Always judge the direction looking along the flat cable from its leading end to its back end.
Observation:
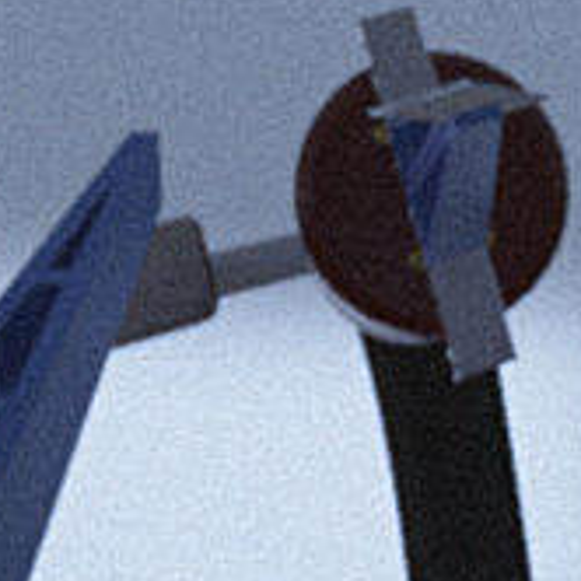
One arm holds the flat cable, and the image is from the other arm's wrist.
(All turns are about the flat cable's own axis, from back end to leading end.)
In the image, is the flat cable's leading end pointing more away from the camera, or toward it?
Toward

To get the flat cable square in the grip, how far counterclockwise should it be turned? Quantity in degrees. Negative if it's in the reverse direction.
2
